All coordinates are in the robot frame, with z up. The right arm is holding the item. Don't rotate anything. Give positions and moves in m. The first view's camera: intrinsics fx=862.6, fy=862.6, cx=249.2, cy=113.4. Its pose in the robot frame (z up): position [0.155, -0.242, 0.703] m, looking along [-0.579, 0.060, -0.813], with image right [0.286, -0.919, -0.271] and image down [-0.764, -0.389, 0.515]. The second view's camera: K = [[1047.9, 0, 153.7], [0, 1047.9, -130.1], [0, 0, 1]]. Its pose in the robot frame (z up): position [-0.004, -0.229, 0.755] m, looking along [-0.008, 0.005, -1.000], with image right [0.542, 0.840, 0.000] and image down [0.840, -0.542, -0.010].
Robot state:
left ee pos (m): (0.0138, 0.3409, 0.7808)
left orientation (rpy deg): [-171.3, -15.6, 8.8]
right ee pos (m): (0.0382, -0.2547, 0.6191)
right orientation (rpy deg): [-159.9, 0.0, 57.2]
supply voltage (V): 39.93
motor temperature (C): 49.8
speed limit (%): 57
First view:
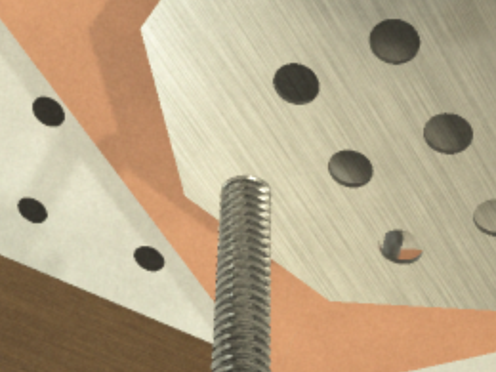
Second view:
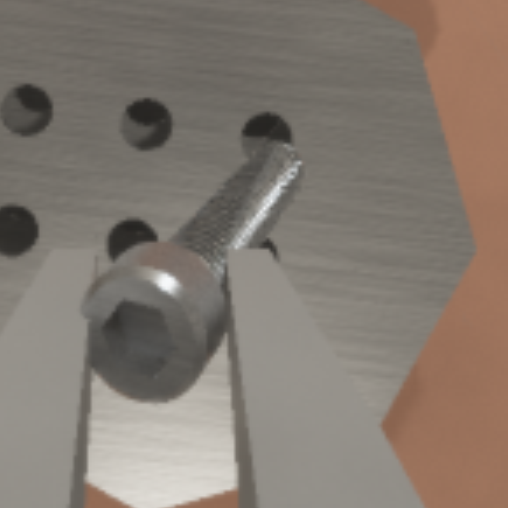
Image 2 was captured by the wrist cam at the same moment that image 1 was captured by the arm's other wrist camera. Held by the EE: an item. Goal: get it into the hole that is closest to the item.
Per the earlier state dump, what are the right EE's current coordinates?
(0.0382, -0.2547, 0.6191)
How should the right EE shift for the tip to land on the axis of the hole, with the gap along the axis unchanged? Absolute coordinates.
(0.0421, -0.2551, 0.6191)
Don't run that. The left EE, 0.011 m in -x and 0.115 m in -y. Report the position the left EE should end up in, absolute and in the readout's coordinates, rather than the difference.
(0.0028, 0.2259, 0.7808)
